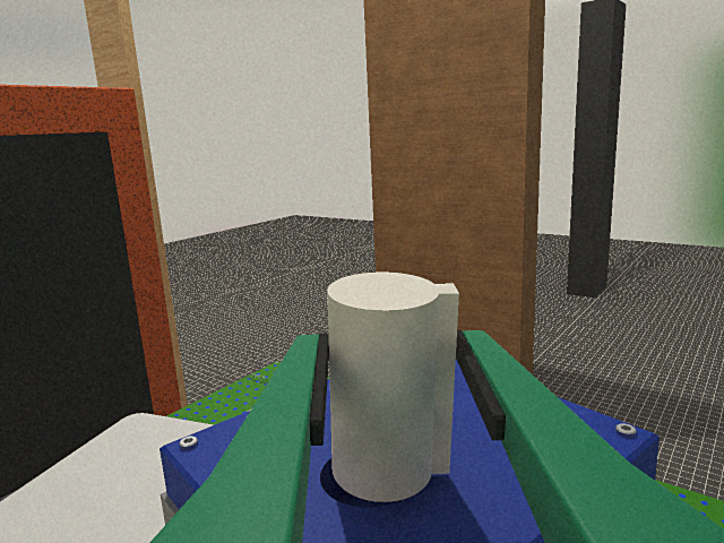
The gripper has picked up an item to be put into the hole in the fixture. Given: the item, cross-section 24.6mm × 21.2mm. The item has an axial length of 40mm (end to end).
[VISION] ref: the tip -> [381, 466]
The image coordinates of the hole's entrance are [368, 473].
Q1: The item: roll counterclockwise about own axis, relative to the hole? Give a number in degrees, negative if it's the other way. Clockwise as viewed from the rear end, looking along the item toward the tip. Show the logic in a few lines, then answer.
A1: Across its tip, its midline runs from [324, 467] to [439, 465]
Matched to the hole, that would run from [336, 492] to [421, 443]
So it's rolled about 38° clockwise
=> -38

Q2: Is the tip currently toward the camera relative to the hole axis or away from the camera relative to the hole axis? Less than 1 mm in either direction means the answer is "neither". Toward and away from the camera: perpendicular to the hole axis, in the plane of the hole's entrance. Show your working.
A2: Tip at [381, 466], hole at [368, 473]
Gap along the axis ≈ 3.5 mm
Pushed straight in, it lands at [382, 480]
Its miss has a component of 7.3 px toward the camera
Scale that way ≈ 2.9 px/mm
Offset = 7.3 / 2.9 = 2.5 mm
=> toward

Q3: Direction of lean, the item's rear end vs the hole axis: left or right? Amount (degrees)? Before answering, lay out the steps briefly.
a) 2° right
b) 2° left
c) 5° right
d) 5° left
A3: Tip at [381, 466]
30 mm back along its center line: [382, 337]
If it were straight, that would be at [375, 334]
The difference has a component of 6.6 px right
At about 5.07 px/mm, that's 6.6 / 5.07 = 1.3 mm
Its rear end leans asin(1.3 / 30) = 2° that way, so its tip points left
=> a

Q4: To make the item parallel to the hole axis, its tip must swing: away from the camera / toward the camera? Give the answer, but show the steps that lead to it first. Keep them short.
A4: If it were straight, the item would be seen about 55° from end-on
It's seen about 52° from end-on
Its rear end leans 55 - 52 = 3° toward the camera, so its tip points away from the camera
=> toward
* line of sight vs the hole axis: 54°
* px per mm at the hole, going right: 4.6
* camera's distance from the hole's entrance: 12.6 cm
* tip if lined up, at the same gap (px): [368, 459]
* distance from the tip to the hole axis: 3.8 mm
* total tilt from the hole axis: 4°
